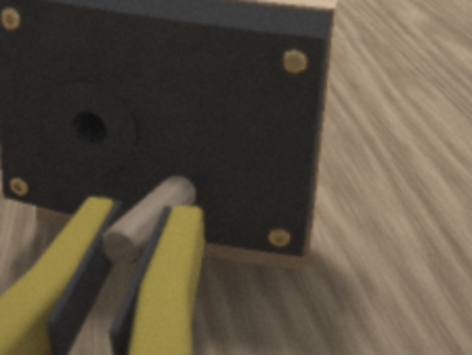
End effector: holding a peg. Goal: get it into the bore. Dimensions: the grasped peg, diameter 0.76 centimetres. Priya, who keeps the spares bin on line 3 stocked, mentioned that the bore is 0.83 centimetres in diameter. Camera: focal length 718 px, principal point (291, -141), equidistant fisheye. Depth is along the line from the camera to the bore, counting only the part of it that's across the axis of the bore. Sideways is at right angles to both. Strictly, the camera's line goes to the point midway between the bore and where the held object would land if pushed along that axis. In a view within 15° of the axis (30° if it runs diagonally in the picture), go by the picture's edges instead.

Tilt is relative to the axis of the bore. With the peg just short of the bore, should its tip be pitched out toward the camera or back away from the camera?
Out toward the camera
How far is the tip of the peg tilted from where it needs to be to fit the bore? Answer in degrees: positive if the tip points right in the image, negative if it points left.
+9°
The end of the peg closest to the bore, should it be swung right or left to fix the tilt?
It should be swung left.
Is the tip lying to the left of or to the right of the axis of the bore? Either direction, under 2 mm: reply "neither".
Right
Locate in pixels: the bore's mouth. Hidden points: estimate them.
(89, 128)
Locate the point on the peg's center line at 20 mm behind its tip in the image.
(144, 224)
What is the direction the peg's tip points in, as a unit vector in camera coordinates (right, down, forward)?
[0.19, 0.10, 0.98]
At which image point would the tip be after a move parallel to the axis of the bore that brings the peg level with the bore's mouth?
(182, 186)
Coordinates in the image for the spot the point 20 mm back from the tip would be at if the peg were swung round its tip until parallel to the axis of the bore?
(153, 241)
